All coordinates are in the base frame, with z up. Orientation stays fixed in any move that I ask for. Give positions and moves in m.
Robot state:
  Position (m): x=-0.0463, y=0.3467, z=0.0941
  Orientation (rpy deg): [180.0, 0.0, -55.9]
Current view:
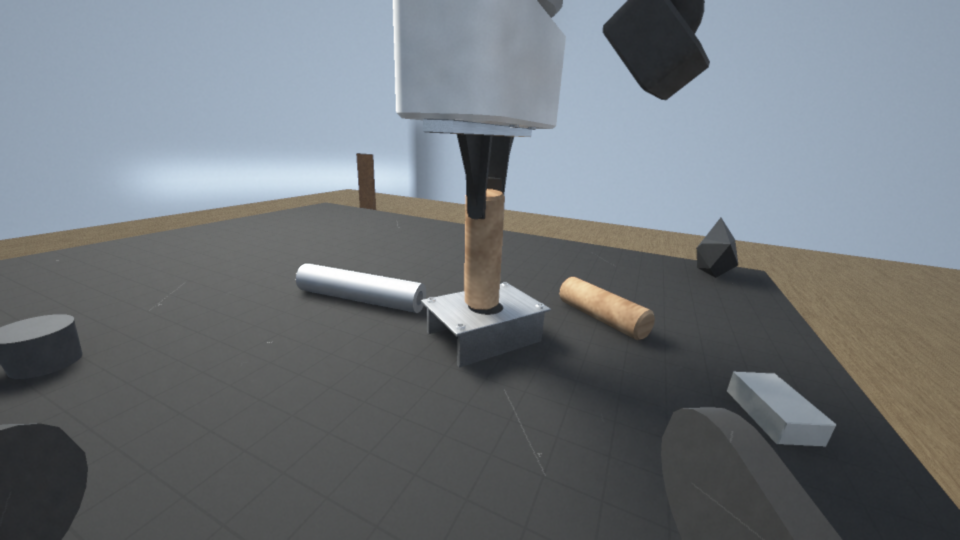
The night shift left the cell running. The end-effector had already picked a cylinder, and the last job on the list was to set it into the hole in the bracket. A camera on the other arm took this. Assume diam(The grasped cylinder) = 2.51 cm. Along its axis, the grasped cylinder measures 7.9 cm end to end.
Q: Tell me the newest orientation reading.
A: [180.0, 0.0, -55.9]

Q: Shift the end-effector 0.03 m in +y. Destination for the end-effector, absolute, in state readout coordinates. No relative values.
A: x=-0.0463, y=0.3767, z=0.0941
